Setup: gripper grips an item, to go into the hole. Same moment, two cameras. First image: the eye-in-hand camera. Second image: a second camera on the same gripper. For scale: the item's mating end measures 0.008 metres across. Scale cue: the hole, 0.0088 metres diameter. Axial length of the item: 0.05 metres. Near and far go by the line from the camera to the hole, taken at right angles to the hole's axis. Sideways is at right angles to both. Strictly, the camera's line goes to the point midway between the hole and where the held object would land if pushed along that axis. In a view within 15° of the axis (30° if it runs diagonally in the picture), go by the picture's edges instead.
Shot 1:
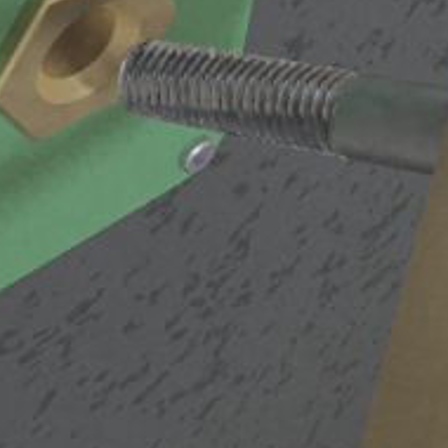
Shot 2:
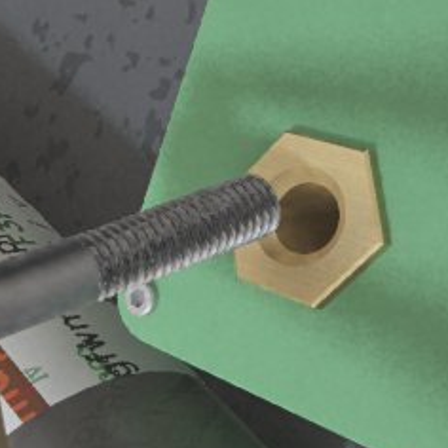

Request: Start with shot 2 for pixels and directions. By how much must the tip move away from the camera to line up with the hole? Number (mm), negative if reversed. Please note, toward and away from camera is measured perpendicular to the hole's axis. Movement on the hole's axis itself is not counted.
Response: -2.2
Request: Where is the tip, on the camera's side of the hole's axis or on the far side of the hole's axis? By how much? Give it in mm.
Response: 2.2 mm to the far side
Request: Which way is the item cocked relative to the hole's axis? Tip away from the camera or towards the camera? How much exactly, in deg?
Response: 10 degrees towards
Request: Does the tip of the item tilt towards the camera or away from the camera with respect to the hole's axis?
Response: towards
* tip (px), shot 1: [144, 76]
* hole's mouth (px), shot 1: [90, 53]
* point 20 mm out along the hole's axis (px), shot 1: [228, 178]
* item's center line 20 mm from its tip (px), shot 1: [305, 106]
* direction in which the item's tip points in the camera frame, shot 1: [-0.87, -0.12, 0.48]
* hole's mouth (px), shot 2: [298, 216]
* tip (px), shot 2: [257, 204]
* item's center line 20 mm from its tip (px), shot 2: [123, 254]
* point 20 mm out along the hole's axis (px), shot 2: [199, 190]
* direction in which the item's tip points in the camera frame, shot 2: [0.87, -0.29, 0.41]
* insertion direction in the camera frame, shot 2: [0.75, 0.14, 0.65]
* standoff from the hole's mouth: 5.4 mm
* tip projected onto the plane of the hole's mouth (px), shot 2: [282, 211]
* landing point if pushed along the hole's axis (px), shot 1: [109, 44]
